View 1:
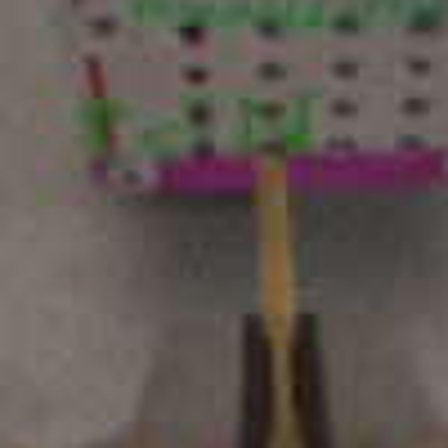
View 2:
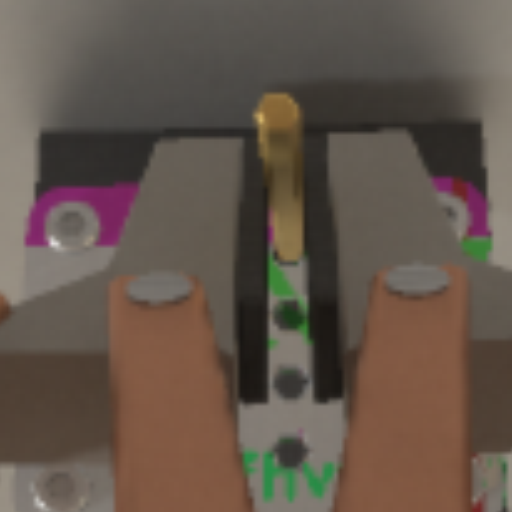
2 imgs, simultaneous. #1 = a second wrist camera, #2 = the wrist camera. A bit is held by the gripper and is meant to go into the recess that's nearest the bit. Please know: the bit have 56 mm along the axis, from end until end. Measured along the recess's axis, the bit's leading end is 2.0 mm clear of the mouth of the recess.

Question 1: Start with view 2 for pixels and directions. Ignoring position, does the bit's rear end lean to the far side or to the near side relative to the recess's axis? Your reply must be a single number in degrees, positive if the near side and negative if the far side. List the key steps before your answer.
If it were straight, the bit would be seen about 19° from end-on
It's seen about 11° from end-on
Its rear end leans 19 - 11 = 8° to the near side, so its tip points to the far side
So: 8
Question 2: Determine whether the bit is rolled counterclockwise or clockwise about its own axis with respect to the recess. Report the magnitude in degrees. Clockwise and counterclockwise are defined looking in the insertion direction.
Can't tell exactly from this view: somewhere between 18° clockwise and 24° counterclockwise. I'd look again from closer, or from another side.
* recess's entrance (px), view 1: (271, 150)
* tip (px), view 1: (269, 161)
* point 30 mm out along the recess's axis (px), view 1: (280, 379)
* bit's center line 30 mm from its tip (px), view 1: (281, 376)
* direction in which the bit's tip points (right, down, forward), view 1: [0.01, -0.74, 0.67]
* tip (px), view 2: (290, 247)
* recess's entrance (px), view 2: (288, 249)
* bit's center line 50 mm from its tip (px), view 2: (279, 131)
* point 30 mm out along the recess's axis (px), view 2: (285, 147)
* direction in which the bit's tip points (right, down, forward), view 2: [0.10, 0.39, 0.92]
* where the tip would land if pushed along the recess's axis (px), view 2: (290, 253)
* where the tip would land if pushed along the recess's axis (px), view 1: (269, 148)
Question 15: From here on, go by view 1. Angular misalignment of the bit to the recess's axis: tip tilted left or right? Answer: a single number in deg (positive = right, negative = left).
-1
